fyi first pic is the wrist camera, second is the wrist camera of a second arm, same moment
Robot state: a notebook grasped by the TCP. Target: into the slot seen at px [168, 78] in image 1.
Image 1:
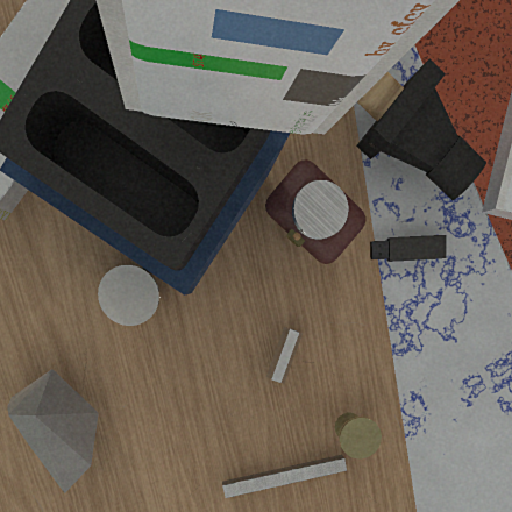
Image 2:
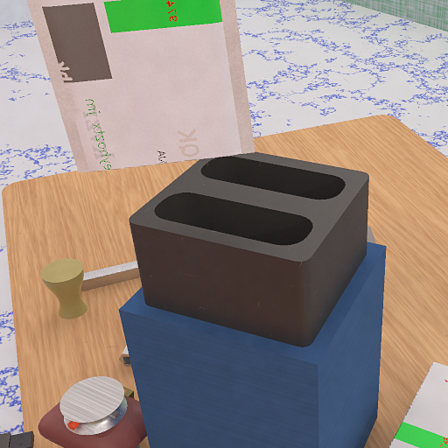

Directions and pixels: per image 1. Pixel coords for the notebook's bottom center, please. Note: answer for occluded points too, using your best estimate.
(231, 89)
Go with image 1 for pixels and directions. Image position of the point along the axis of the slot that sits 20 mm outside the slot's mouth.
(164, 58)
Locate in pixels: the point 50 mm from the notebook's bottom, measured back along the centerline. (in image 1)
(248, 29)
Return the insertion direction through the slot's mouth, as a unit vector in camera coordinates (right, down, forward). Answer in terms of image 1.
[-0.11, -0.21, 0.97]
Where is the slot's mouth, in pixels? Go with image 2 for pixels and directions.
(232, 217)
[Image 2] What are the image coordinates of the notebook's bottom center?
(168, 150)
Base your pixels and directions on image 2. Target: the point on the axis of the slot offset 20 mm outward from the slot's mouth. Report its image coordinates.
(228, 174)
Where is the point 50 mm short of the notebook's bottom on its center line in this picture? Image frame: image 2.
(141, 25)
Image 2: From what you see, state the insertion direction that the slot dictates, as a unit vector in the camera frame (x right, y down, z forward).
[-0.01, 0.83, 0.55]
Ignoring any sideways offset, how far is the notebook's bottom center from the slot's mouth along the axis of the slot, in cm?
2.79 cm
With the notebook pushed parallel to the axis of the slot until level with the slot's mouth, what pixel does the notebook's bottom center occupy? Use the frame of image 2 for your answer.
(176, 210)
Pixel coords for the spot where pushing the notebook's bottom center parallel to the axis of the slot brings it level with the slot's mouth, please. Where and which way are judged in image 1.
(228, 112)
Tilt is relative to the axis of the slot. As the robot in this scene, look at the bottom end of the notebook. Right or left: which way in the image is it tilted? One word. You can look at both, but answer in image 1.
left
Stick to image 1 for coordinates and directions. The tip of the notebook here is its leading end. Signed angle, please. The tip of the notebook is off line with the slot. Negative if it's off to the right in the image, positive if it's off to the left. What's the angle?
3°
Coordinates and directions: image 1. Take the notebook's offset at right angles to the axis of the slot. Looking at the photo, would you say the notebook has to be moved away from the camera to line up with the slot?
Yes
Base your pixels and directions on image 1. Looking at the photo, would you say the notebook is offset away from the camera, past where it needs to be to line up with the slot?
No
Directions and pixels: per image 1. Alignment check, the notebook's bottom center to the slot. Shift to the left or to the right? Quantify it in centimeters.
Left, 2.19 cm
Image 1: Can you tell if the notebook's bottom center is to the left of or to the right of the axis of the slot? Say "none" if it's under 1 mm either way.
Right
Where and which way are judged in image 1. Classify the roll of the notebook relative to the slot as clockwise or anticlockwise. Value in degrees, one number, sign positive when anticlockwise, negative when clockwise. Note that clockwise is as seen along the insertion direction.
30
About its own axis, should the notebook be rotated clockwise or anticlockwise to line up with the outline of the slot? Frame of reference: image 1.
Clockwise
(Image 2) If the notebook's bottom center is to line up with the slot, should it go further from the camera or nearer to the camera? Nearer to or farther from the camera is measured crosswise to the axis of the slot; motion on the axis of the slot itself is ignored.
Nearer
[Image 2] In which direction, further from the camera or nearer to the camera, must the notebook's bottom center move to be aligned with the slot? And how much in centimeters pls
Nearer, 1.08 cm
